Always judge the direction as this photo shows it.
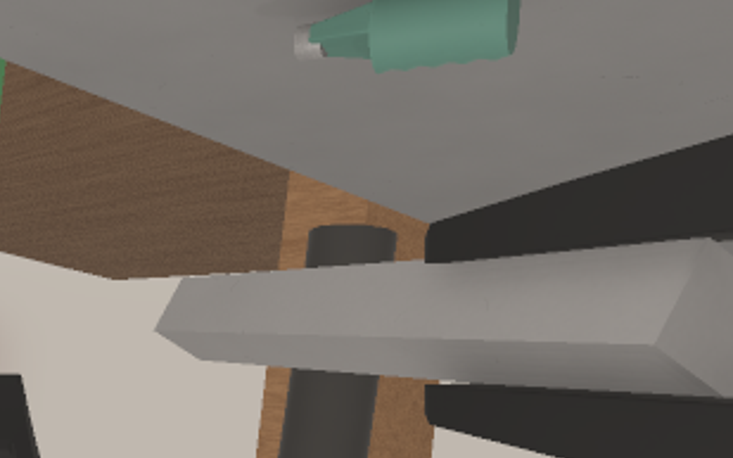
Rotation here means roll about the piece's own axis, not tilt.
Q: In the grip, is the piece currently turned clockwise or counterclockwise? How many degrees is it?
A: Clockwise, 31 deg

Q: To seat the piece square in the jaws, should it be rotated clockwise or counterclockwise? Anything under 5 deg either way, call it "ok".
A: Counterclockwise

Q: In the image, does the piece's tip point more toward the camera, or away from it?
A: Away
